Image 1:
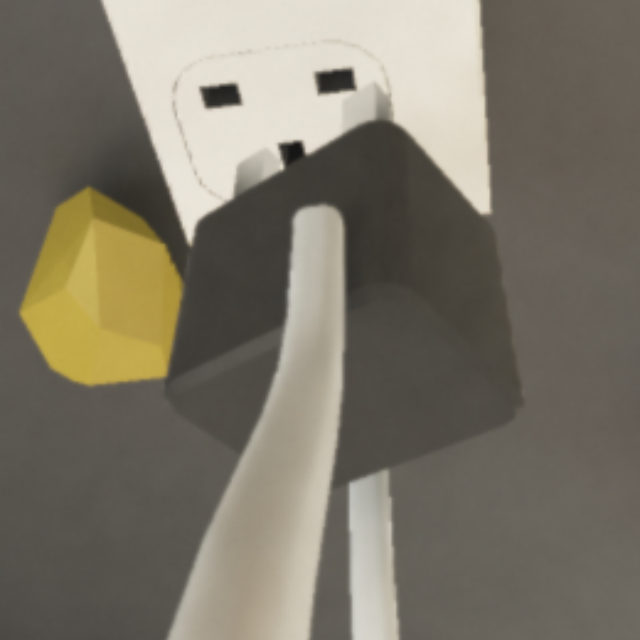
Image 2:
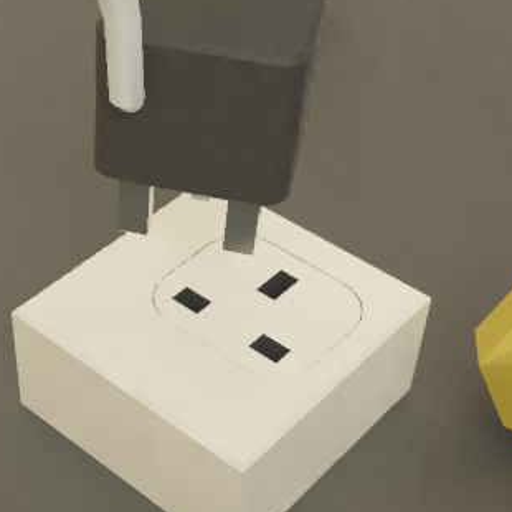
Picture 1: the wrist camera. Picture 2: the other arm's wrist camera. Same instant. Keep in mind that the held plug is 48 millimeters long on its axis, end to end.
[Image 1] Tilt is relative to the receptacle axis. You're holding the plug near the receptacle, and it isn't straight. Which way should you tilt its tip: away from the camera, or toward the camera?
away
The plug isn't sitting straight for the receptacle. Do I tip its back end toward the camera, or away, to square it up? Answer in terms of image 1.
Toward
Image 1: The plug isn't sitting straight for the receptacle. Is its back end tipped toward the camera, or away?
Away
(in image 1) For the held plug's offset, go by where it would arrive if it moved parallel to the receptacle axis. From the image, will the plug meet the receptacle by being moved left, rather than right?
Yes
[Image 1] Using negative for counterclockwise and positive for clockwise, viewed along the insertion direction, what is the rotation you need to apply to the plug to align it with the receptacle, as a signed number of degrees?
+28.4°
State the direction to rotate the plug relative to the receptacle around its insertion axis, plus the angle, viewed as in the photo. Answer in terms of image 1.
clockwise, 28.4°
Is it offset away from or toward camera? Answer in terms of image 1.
Toward
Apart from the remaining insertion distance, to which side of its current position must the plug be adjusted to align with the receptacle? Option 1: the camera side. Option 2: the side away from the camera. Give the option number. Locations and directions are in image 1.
2
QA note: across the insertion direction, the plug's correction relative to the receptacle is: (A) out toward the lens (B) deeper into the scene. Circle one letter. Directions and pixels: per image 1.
B
